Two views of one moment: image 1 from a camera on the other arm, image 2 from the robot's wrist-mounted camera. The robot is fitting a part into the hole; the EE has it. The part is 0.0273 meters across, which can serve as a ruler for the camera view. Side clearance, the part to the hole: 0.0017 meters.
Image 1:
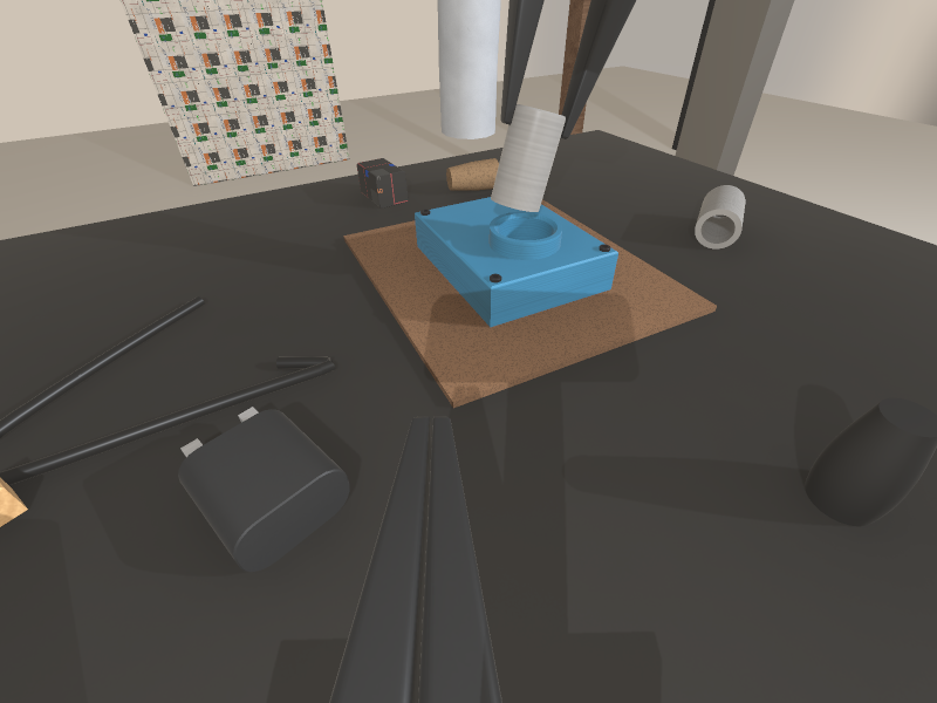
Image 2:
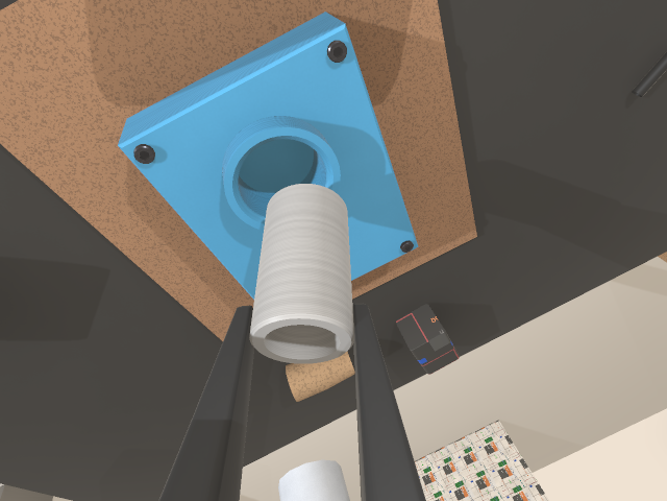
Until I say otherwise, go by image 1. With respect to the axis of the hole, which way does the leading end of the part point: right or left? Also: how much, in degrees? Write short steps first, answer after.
Leading end at (514, 204)
30 mm back along its center line: (530, 146)
If it were straight, that would be at (517, 147)
The difference has a component of 12.6 px right
At about 1.95 px/mm, that's 12.6 / 1.95 = 6.5 mm
Its tail end leans asin(6.5 / 30) = 13° that way, so its leading end points left
Answer: 13° left
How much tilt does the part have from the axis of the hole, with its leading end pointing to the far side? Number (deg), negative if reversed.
-14
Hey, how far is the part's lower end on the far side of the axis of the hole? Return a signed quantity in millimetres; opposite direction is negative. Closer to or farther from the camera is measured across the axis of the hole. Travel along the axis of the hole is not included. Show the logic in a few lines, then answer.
Image 1: leading end at (514, 204), hole at (525, 226)
Image 2: leading end at (307, 214), hole at (284, 184)
Let g be the gap along the axis, d the offset away from image 1's camera, and s the offset to the right in image 1
s ≈ -6.7 mm
In image 1 it looks 11.1 mm out along the axis: 0.91 g + 0.41 d + 0.01 s = 11.1
In image 2 it looks 11.9 mm out along the axis: 0.51 g + 0.79 d - 0.35 s = 11.9
Solving: g = 9.6 mm, d = 5.9 mm
Answer: +5.9
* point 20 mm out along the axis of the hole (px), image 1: (528, 190)
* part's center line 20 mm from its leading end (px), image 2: (305, 261)
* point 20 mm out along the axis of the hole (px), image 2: (296, 216)
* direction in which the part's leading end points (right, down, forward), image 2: [-0.02, -0.77, 0.64]
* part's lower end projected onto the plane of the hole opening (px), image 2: (301, 200)
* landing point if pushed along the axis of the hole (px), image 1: (513, 221)
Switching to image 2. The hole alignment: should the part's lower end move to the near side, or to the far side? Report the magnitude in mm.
8.3 mm to the near side
